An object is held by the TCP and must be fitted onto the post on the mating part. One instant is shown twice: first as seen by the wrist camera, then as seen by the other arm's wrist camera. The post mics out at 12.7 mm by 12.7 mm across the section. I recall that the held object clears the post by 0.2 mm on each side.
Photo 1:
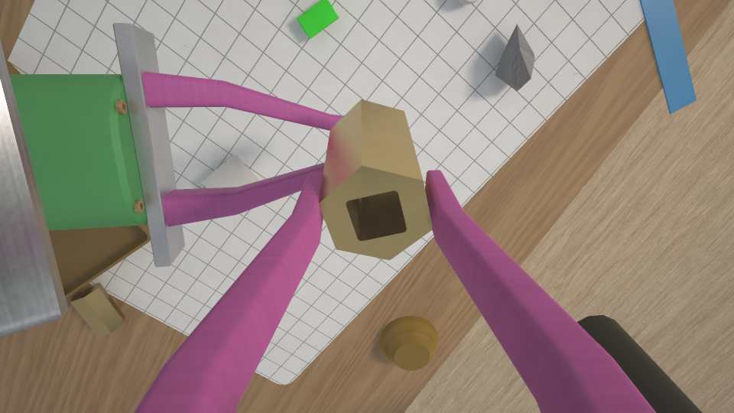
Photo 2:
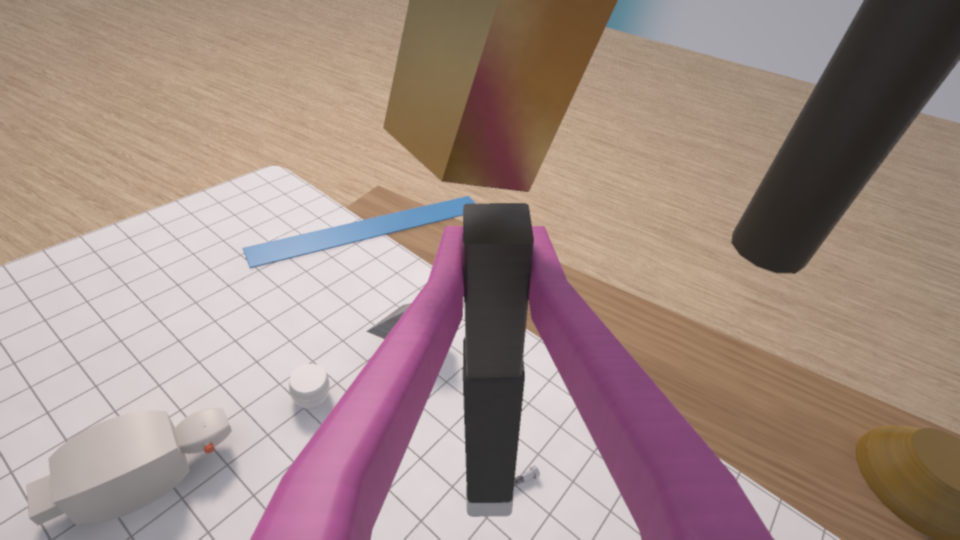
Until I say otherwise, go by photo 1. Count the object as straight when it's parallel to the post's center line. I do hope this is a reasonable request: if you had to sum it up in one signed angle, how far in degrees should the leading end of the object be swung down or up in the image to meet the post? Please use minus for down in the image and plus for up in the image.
-18°
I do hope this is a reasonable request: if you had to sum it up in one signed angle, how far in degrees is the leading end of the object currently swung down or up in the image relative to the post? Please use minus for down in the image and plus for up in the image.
+18°
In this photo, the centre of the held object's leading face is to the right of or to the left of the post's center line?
Right
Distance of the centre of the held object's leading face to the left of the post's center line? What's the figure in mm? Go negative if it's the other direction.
-5.0
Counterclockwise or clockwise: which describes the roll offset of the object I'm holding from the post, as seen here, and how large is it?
Counterclockwise, 14°.
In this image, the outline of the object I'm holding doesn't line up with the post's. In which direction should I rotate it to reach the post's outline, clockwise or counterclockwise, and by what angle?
Clockwise, 14°.
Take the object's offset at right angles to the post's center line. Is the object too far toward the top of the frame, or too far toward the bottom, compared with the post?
Too far toward the top
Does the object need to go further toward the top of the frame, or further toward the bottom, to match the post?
Further toward the bottom
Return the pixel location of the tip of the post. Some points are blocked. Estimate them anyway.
(357, 149)
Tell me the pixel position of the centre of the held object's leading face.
(372, 139)
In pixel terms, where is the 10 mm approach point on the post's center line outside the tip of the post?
(357, 153)
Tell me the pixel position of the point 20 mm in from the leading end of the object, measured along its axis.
(373, 166)
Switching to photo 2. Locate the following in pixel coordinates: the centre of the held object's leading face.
(468, 142)
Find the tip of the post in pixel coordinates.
(497, 222)
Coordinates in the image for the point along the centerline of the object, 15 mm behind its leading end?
(496, 59)
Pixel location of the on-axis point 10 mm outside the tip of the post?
(498, 175)
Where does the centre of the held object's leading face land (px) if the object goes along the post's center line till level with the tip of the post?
(469, 206)
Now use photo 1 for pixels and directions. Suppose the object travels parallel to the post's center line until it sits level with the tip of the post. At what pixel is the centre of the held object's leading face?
(370, 135)
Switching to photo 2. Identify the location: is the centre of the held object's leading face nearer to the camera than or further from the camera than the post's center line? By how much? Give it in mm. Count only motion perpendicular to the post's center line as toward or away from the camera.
5.0 mm further
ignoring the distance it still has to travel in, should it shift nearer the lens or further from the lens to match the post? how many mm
nearer the lens, 5.0 mm
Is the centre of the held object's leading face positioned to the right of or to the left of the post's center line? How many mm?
5.3 mm left
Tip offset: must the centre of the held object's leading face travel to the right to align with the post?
Yes
